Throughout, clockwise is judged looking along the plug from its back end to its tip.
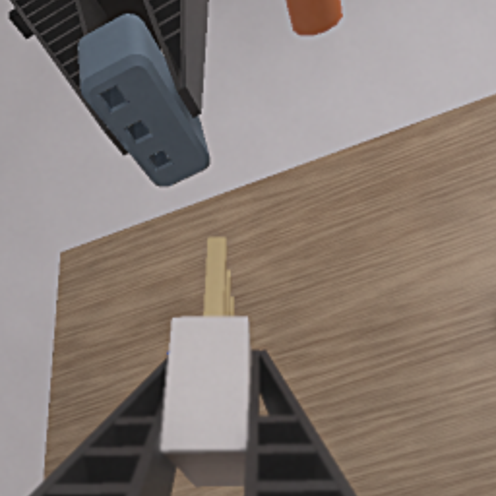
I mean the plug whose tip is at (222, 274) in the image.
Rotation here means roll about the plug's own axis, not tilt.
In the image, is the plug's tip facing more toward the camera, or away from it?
away
